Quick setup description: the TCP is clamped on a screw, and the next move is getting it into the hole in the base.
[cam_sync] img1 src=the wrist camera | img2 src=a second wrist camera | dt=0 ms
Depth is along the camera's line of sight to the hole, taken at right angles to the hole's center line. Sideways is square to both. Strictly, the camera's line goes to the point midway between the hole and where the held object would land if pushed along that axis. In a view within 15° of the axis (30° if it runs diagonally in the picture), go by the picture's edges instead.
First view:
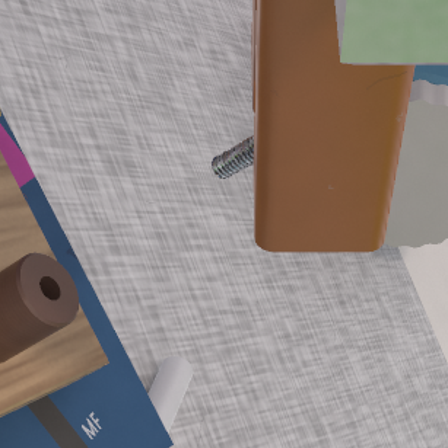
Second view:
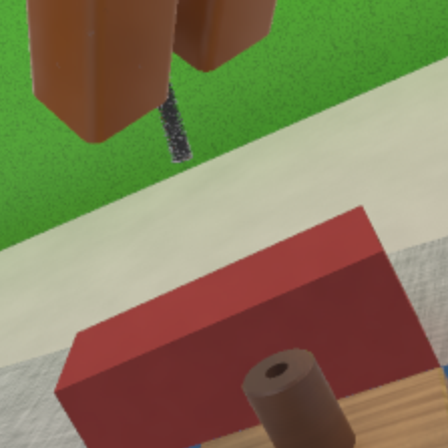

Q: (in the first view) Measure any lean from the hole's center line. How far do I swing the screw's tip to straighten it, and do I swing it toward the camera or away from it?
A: 12°, toward the camera
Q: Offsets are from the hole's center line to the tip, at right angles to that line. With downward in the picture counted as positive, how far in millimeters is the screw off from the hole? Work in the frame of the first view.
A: -2 mm
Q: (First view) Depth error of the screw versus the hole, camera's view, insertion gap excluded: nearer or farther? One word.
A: nearer
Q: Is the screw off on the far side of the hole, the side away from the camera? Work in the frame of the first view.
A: No
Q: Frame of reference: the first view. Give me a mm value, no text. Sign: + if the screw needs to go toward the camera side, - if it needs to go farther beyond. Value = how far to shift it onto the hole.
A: -3
